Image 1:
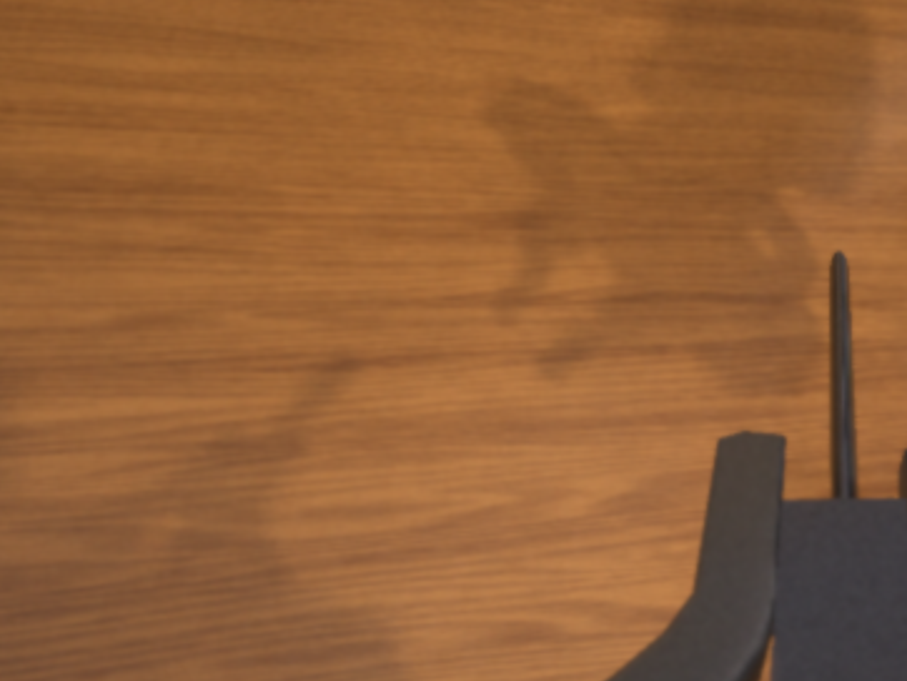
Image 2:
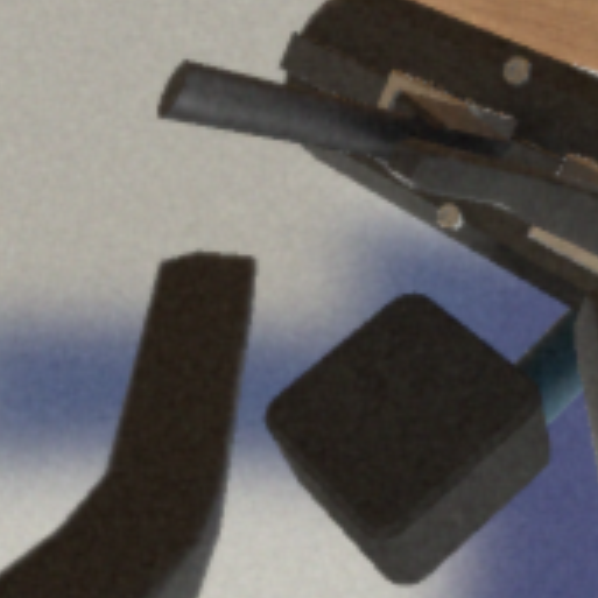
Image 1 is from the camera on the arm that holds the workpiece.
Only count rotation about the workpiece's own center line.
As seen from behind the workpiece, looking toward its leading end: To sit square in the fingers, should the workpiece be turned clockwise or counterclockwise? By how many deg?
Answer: 10 degrees clockwise
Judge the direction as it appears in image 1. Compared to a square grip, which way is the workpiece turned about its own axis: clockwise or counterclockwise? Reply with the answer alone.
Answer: Counterclockwise
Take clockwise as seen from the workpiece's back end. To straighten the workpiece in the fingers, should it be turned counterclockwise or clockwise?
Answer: Clockwise
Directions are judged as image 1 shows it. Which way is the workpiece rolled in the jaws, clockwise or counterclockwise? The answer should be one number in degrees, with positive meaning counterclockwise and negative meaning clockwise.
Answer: +10
